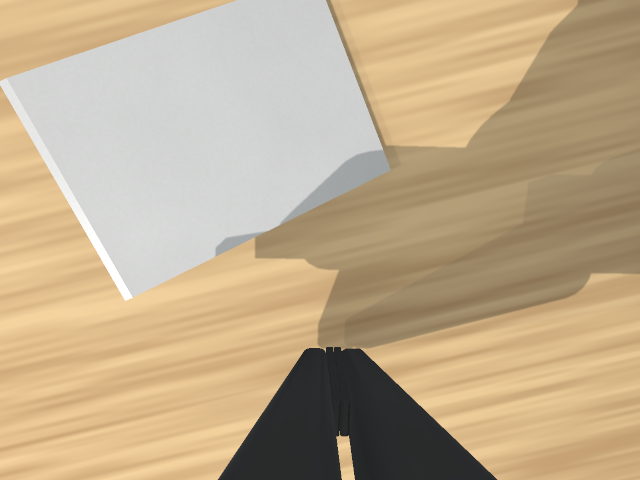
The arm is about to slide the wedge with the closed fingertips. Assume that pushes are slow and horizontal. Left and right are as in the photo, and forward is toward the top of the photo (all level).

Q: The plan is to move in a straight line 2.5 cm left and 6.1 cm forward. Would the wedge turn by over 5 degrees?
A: Yes
